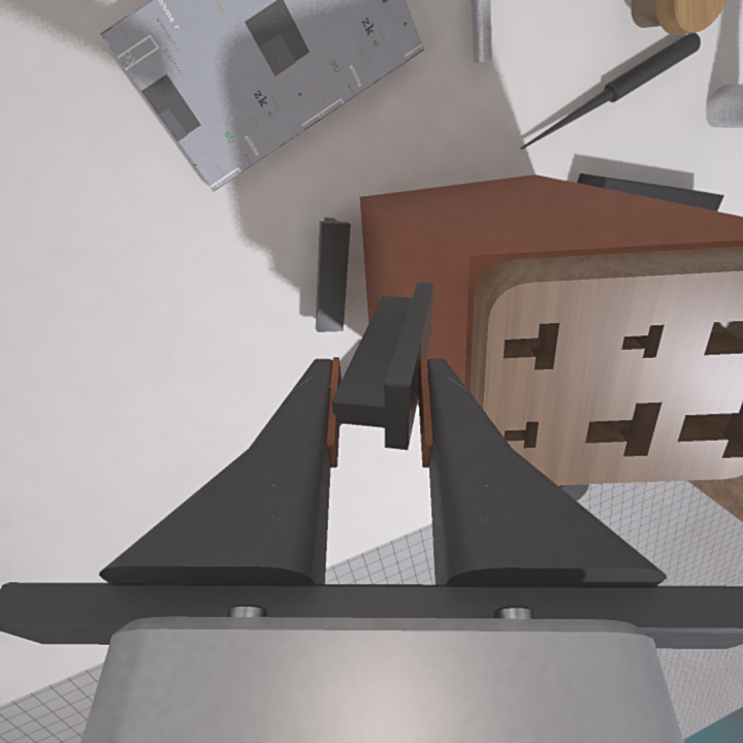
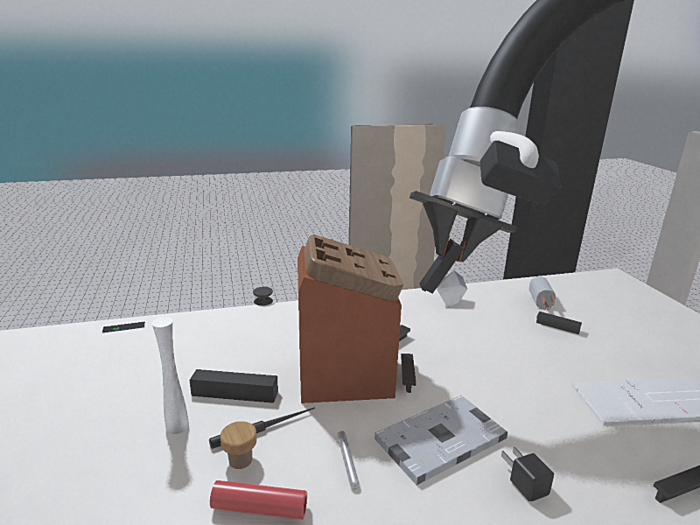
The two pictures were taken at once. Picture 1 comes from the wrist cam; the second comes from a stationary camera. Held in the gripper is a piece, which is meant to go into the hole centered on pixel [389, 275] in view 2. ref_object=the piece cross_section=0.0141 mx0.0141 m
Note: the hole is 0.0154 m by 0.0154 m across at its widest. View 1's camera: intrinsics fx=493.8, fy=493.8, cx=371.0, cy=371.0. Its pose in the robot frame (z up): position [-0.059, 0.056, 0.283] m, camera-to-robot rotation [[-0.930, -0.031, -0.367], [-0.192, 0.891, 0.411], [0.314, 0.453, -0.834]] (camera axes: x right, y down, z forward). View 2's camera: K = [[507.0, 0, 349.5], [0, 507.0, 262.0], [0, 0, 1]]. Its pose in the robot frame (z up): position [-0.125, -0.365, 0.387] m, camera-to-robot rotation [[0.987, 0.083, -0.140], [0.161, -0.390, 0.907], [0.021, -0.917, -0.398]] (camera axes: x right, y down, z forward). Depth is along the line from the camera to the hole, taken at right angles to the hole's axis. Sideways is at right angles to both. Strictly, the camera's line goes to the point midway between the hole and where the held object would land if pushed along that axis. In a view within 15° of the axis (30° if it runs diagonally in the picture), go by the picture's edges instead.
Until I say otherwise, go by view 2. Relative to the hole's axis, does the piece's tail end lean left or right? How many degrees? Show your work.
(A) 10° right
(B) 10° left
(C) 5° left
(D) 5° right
Leading end at (426,289)
50 mm back along its center line: (454,249)
If it were straight, that would be at (446,245)
The difference has a component of 8.8 px right
At about 1.05 px/mm, that's 8.8 / 1.05 = 8.4 mm
Its tail end leans asin(8.4 / 50) = 10° that way, so its leading end points left
Answer: A

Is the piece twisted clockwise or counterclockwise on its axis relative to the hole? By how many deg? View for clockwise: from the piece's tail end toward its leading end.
Clockwise, 3°

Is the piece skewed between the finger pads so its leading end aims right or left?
Left

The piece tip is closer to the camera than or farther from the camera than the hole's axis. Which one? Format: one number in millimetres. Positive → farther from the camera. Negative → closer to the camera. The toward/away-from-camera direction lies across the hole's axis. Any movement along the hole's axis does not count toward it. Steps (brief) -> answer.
View 2: leading end at (426,289), hole at (389,275)
View 1: leading end at (407,305), hole at (530,347)
Let g be the gap along the axis, d the offset away from view 2's camera, and s the offset to the right in view 2
s ≈ 39.5 mm
In view 2 it looks 1.1 mm out along the axis: 0.94 g + 0.34 d - 0.01 s = 1.1
In view 1 it looks -22.6 mm across the axis (right is positive): -0.79 d - 0.61 s = -22.6
Solving: g = 2.3 mm, d = -1.9 mm
Answer: -1.9
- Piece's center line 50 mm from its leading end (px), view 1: (375,400)
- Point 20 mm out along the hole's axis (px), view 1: (550,382)
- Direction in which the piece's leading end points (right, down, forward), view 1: [0.18, -0.48, 0.86]
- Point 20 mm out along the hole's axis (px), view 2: (396,257)
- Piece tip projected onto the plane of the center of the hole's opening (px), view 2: (425,292)
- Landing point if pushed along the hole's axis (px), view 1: (406,302)

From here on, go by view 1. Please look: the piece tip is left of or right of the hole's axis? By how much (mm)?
Left, 27.8 mm

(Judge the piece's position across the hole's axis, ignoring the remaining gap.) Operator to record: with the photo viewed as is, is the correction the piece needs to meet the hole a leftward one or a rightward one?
Rightward

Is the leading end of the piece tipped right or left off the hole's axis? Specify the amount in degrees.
Right, 9°
